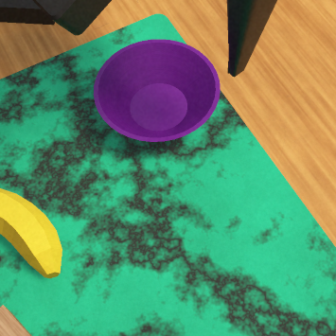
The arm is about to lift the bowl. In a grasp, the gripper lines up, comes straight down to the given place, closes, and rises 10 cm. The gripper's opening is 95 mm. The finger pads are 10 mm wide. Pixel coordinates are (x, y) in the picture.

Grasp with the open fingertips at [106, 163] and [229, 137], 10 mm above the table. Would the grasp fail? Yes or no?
Yes
